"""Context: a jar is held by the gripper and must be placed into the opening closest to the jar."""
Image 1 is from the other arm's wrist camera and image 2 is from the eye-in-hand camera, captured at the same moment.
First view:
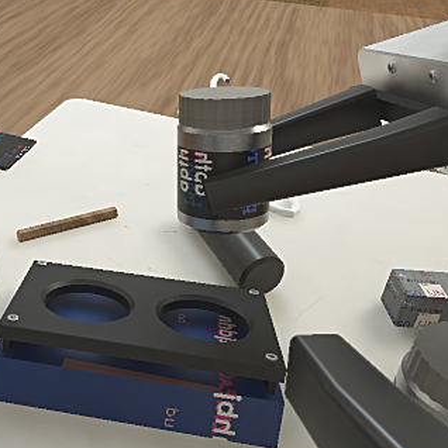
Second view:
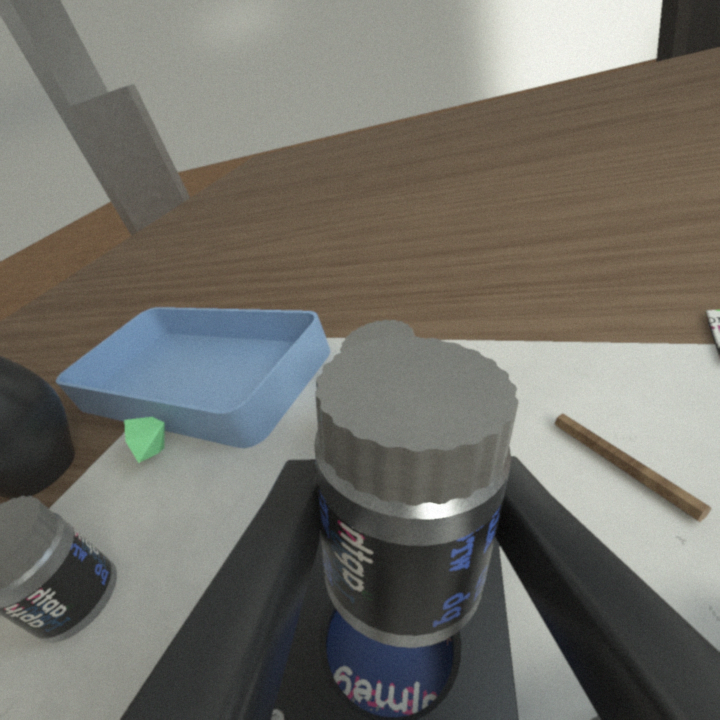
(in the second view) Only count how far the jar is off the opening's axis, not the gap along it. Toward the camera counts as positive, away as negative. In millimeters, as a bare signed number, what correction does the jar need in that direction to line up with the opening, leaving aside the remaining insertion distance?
-1.5
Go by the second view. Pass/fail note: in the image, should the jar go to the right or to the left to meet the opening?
To the left
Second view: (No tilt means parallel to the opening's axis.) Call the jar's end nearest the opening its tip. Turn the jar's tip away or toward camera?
away
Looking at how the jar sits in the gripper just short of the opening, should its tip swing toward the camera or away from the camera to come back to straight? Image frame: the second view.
Its tip should swing 8° away from the camera.
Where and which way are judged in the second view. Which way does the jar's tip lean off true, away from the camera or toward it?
Toward
